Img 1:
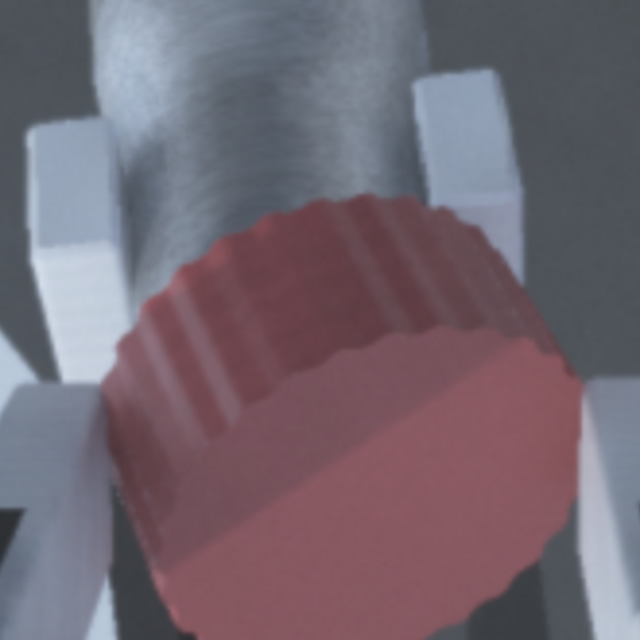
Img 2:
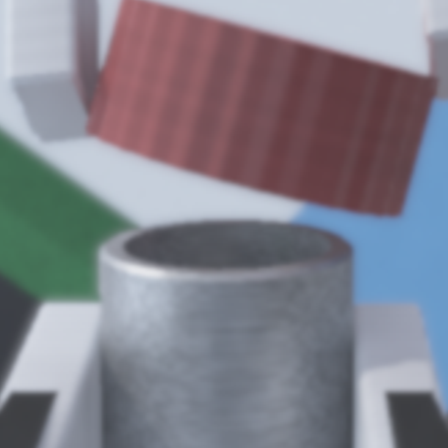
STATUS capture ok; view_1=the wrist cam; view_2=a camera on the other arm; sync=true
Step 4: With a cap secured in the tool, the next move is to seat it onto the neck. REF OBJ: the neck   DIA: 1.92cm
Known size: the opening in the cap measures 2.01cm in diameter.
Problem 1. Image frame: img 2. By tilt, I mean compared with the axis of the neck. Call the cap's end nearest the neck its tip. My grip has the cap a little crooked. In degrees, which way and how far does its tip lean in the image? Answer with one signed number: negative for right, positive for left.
16°
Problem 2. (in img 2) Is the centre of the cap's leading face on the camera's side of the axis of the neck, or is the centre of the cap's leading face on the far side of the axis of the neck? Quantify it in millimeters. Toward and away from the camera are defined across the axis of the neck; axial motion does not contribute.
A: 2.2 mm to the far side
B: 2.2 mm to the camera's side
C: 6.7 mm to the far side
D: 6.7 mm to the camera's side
C
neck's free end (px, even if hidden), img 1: [295, 381]
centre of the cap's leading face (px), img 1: [311, 367]
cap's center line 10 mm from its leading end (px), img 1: [373, 489]
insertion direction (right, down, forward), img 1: [-0.11, -0.69, 0.72]
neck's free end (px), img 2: [227, 244]
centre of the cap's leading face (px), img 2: [243, 172]
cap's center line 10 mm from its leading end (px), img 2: [277, 50]
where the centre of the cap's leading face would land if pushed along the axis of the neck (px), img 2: [244, 224]
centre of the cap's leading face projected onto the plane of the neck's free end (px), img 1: [305, 310]
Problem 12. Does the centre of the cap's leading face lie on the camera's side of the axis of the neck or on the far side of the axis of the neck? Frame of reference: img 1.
camera's side
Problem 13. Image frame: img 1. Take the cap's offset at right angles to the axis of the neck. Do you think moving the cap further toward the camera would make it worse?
Yes
